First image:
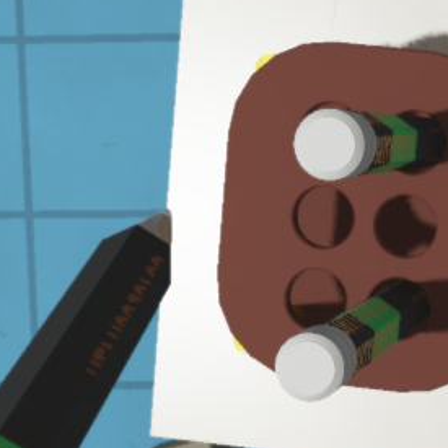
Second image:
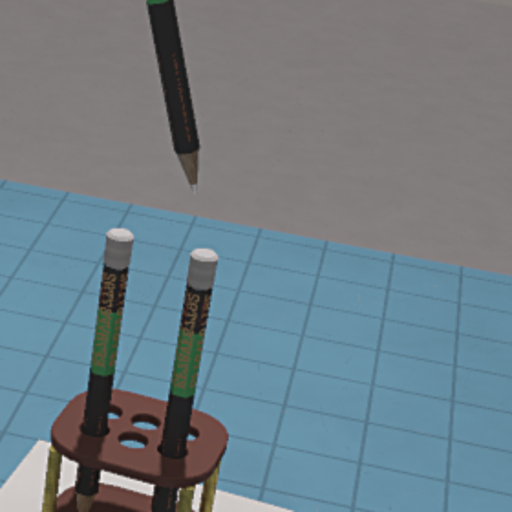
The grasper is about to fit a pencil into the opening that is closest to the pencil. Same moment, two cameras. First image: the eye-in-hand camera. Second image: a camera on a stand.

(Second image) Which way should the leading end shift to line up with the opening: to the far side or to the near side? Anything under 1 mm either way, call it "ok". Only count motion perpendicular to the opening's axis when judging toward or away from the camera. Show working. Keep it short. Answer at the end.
Leading end at (195, 194), opening at (145, 421)
Gap along the axis ≈ 85.6 mm
Pushed straight in, it lands at (159, 422)
Its miss has a component of 1.0 px to the far side
Scale that way ≈ 1.42 px/mm
Offset = 1.0 / 1.42 = 0.7 mm
So: ok
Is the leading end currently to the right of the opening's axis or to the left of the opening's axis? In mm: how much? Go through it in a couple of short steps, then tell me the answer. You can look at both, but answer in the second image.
Leading end at (195, 194), opening at (145, 421)
Gap along the axis ≈ 85.6 mm
Pushed straight in, it lands at (159, 422)
Its miss has a component of 13.9 px right
Scale that way ≈ 2.87 px/mm
Offset = 13.9 / 2.87 = 4.8 mm
So: right, 4.8 mm
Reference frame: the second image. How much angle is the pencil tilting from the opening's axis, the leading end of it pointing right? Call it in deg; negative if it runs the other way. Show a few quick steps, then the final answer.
Leading end at (195, 194)
50 mm back along its center line: (167, 44)
If it were straight, that would be at (219, 42)
The difference has a component of 50.6 px left
At about 3.26 px/mm, that's 50.6 / 3.26 = 15.5 mm
Its tail end leans asin(15.5 / 50) = 18° that way, so its leading end points right
So: +18
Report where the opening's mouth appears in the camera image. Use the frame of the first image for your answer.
(323, 217)
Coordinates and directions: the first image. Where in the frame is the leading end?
(168, 212)
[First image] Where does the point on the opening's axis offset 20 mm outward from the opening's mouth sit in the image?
(298, 223)
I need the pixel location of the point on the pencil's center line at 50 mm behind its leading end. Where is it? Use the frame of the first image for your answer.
(47, 404)
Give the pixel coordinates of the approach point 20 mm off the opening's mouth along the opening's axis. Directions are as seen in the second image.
(153, 371)
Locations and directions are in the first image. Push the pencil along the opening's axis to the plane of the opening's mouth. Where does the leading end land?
(315, 189)
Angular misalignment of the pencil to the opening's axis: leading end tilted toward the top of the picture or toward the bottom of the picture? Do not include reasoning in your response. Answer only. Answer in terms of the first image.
up
